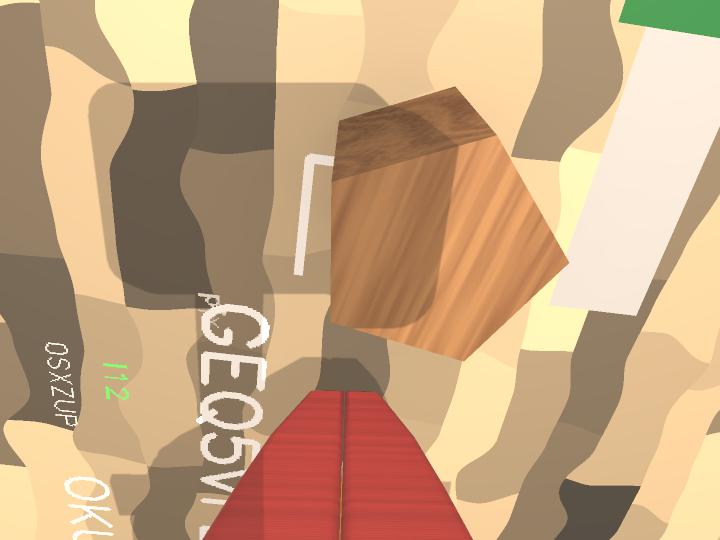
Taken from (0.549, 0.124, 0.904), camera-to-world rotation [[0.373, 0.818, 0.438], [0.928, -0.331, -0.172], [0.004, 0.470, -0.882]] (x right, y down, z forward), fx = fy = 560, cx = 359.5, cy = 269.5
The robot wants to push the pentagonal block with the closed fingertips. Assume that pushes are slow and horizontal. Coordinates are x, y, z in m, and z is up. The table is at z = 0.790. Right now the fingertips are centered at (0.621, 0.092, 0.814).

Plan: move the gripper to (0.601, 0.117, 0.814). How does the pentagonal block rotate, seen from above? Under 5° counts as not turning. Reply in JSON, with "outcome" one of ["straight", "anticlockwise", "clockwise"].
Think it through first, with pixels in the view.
The push goes from (344, 403) to (429, 283).
In the view, it goes mostly up.
The center of mass is at (425, 213). Projected to the push's height, it's at (428, 225).
The push's line passes right of the center of mass.
Pushing up, right of the center of mass, turns it counterclockwise.
Answer: {"outcome": "anticlockwise"}

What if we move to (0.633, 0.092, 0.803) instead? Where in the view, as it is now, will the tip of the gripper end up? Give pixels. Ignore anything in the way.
(364, 406)

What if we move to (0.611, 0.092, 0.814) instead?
(323, 365)
